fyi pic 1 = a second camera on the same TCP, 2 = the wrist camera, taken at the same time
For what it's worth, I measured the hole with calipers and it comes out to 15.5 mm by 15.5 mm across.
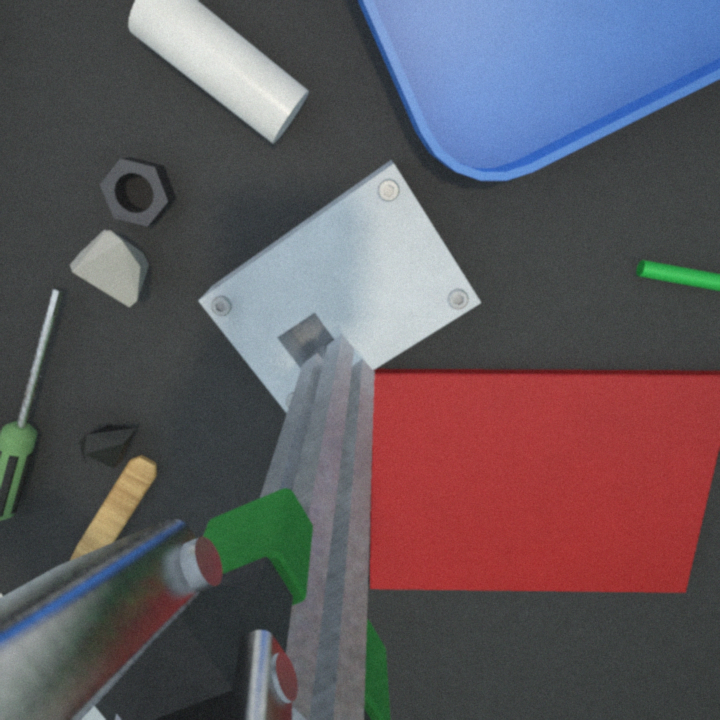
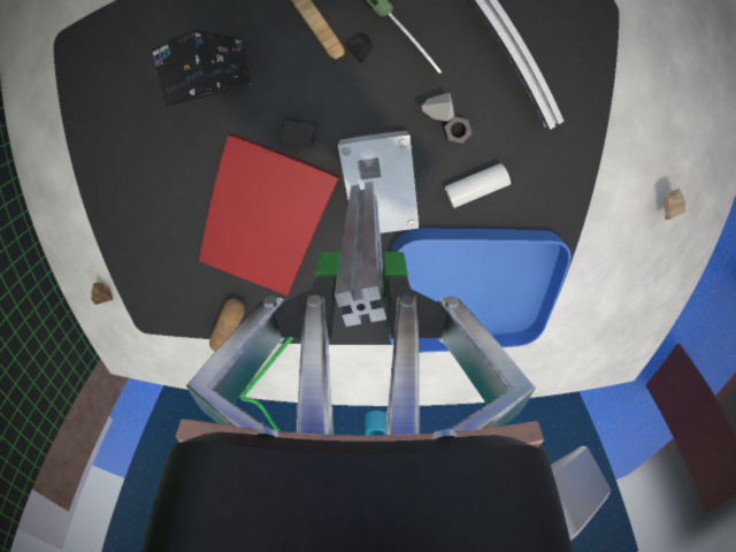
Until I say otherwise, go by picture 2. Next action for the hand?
Turn the held piece 5° clockwise, as seen from its rear end. Move the held piece 3.3 mm right and 10.3 mm closer to the camera. Then slide it straight in.
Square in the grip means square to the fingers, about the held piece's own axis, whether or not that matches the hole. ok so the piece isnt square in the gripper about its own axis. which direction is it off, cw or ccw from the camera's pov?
ccw
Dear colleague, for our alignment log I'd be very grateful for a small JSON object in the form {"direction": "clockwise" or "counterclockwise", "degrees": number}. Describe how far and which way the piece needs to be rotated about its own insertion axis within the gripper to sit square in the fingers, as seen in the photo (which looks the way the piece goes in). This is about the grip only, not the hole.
{"direction": "clockwise", "degrees": 13}
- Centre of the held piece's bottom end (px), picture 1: [338, 367]
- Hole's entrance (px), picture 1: [309, 343]
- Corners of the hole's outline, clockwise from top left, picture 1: [276, 337], [314, 312], [341, 349], [304, 373]
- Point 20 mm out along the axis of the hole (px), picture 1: [303, 364]
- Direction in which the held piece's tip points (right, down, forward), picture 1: [0.04, -0.37, 0.93]
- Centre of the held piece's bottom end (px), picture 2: [364, 193]
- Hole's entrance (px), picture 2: [369, 168]
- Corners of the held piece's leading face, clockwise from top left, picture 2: [350, 186], [372, 181], [377, 201], [356, 206]
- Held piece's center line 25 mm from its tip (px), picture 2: [364, 206]
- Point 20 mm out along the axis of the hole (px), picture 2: [369, 176]
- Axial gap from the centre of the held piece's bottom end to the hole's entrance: 25.9 mm
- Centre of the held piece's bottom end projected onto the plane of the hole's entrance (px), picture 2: [364, 181]
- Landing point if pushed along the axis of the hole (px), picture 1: [341, 339]
